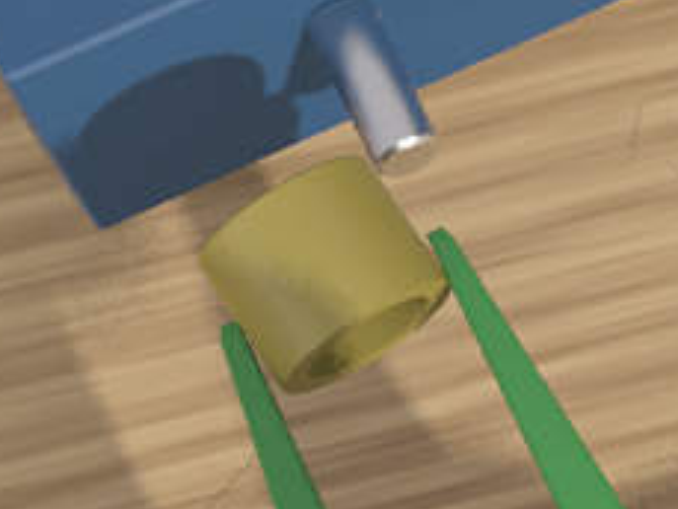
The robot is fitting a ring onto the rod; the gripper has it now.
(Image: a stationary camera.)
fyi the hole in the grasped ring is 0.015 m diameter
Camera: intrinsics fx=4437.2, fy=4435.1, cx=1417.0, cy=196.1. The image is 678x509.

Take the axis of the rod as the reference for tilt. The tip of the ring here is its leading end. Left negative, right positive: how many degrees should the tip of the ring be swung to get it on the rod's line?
8°

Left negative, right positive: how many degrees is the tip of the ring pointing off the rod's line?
-8°

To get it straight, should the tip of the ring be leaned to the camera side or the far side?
Lean it 11° to the far side.

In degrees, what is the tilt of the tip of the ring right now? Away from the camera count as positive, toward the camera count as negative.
-11°

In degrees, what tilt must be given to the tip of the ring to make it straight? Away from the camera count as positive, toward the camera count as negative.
+11°

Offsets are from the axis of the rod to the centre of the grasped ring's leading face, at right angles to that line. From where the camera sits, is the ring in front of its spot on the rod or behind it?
in front

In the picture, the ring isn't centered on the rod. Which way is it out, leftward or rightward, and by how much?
Leftward, 14.7 mm
